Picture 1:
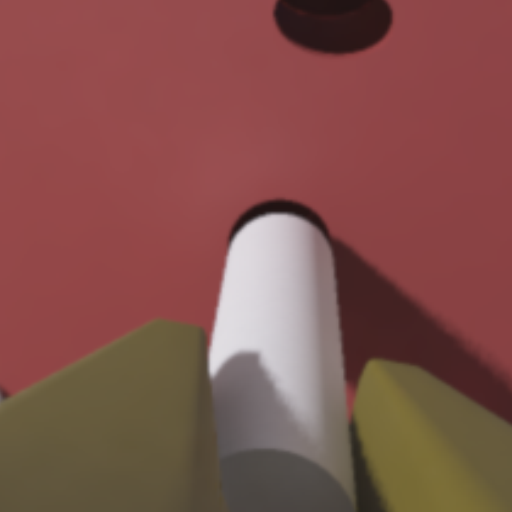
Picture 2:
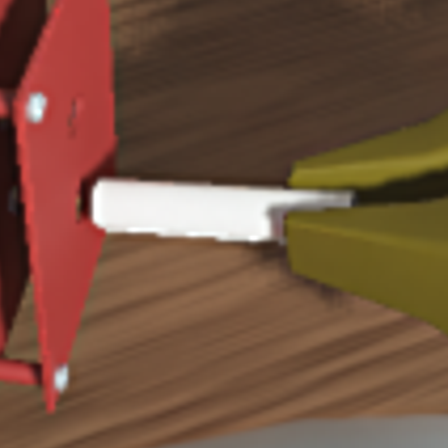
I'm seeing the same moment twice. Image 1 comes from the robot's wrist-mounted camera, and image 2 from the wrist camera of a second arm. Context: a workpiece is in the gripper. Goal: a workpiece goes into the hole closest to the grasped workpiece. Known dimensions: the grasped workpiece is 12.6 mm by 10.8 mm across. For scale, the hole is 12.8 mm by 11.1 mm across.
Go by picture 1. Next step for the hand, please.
Swing the workpiece's rear end 2° right and 10° farther from the camera, pivoting on its tip. Then guide it straight in.
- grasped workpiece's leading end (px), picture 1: [280, 264]
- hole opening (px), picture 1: [279, 246]
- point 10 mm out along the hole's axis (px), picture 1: [283, 288]
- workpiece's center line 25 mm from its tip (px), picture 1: [276, 347]
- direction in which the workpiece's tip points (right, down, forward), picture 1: [0.15, -0.22, 0.96]
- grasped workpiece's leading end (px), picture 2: [100, 202]
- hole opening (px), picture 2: [81, 199]
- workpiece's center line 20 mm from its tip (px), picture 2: [184, 207]
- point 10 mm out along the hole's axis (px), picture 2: [124, 204]
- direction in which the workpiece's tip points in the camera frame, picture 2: [-0.95, -0.01, 0.30]
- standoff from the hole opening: 4.4 mm
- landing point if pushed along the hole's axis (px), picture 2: [81, 200]
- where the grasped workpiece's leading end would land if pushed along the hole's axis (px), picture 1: [278, 246]
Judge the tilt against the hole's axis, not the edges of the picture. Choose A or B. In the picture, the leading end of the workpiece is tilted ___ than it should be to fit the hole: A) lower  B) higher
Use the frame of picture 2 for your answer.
A
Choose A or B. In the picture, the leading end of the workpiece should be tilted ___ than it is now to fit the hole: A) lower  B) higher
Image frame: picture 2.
B
